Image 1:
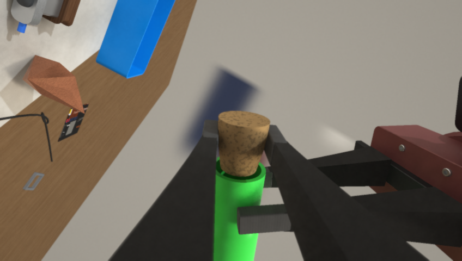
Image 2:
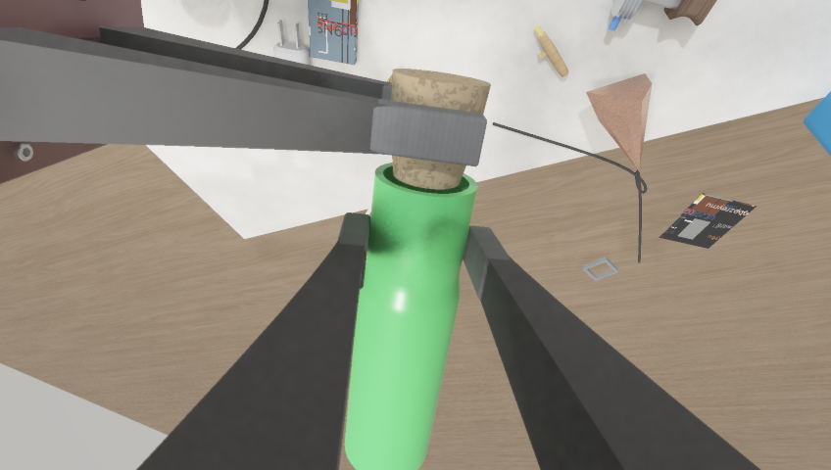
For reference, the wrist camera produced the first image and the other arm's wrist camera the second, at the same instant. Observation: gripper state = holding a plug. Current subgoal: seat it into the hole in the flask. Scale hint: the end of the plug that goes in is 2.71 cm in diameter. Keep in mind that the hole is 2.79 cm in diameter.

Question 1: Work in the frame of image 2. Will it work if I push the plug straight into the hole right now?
Yes. It's lined up and straight, so push it straight in.
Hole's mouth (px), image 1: (238, 167)
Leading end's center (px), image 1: (238, 166)
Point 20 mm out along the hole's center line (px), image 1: (242, 136)
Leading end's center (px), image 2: (426, 177)
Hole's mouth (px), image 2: (426, 177)
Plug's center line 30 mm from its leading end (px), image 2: (441, 79)
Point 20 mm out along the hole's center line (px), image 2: (436, 114)
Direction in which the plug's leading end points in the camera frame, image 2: [-0.13, 0.89, 0.43]
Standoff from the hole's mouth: 0.2 mm
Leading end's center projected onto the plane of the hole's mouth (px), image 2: (426, 177)
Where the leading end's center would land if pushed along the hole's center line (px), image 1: (238, 167)
